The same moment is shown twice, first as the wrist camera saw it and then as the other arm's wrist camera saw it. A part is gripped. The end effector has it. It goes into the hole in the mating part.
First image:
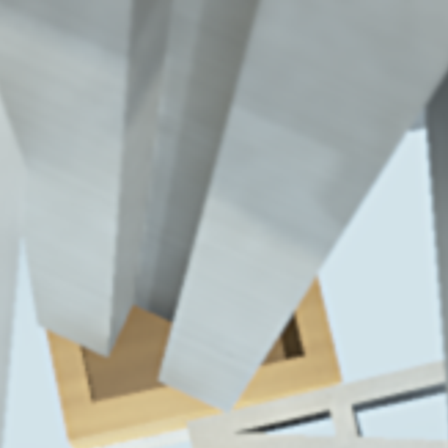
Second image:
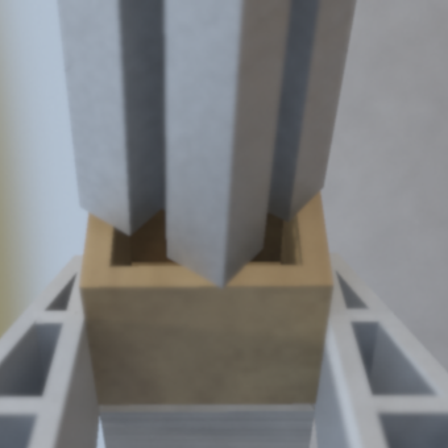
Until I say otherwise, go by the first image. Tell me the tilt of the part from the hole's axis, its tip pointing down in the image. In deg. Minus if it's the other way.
2

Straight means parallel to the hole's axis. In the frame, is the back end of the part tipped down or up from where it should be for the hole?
up

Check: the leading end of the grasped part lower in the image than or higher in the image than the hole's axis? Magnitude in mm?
lower, 0.2 mm

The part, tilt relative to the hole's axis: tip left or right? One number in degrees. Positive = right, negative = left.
-2

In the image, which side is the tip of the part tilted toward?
Left
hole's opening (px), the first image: (176, 273)
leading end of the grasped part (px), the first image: (176, 274)
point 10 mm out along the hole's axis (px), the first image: (177, 257)
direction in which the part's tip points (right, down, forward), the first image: [-0.05, 0.28, 0.96]
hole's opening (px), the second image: (205, 202)
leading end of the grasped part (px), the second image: (203, 197)
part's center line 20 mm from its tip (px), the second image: (208, 44)
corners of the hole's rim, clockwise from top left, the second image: (121, 147), (289, 146), (302, 265), (109, 266)
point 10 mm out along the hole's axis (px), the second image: (205, 131)
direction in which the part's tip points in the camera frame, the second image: [-0.02, 0.64, 0.77]
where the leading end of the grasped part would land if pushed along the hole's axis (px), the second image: (203, 202)
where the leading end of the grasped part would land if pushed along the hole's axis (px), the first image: (176, 275)

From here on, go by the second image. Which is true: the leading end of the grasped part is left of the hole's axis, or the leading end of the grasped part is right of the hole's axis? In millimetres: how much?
left, 0.3 mm

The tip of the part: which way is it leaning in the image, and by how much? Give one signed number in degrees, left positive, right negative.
2°
